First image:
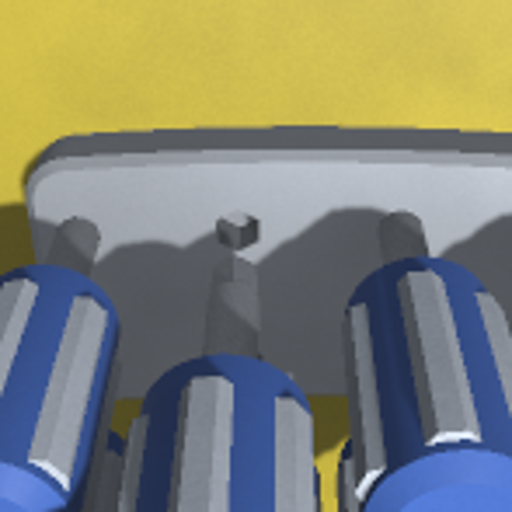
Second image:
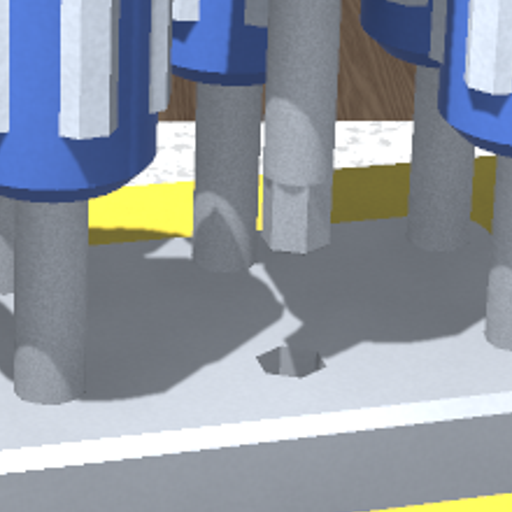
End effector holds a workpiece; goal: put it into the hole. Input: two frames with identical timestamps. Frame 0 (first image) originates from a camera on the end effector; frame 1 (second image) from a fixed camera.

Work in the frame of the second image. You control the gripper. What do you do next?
It's lined up and straight, so slide it straight in.
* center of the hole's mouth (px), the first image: x=238, y=230
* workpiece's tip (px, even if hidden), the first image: x=235, y=274
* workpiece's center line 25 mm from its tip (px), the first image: x=230, y=352
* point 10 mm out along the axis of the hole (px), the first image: x=236, y=255
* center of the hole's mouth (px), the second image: x=291, y=361
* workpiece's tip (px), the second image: x=295, y=243
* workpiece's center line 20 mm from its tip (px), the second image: x=301, y=98
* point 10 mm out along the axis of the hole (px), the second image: x=294, y=292
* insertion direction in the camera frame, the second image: [-0.07, 0.93, 0.36]
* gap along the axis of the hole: 17 mm
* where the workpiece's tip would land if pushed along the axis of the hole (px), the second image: x=290, y=361
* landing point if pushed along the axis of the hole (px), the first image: x=238, y=231
